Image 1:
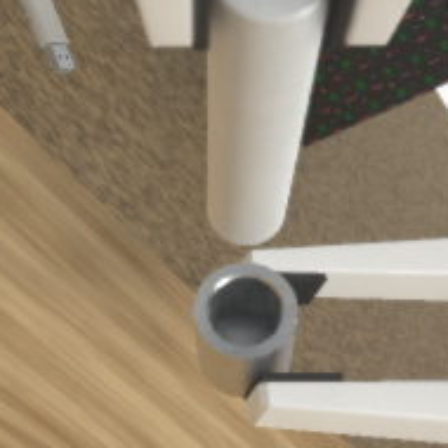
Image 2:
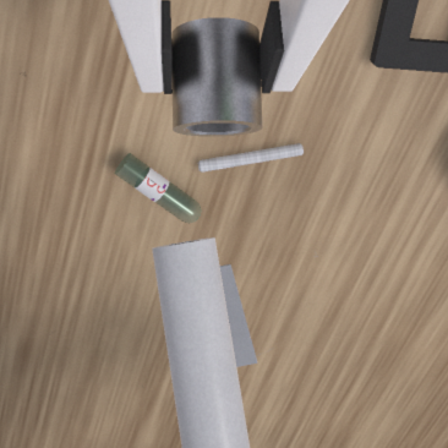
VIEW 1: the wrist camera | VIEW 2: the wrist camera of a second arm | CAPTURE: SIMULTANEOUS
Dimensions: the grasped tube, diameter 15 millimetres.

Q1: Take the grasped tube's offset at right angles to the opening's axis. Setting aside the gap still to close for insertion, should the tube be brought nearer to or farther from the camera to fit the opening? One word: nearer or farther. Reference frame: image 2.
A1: farther
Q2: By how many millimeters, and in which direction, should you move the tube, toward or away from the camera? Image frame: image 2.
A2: 1.0 mm away from the camera
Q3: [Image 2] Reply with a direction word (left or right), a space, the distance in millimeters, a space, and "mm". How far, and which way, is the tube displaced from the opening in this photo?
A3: left 8.6 mm
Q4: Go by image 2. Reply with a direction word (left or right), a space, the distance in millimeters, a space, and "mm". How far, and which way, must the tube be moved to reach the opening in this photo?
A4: right 8.6 mm
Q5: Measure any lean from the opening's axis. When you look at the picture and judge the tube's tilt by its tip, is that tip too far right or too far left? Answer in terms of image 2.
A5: The tip is too far left.
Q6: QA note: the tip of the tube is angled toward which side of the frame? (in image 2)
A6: Left
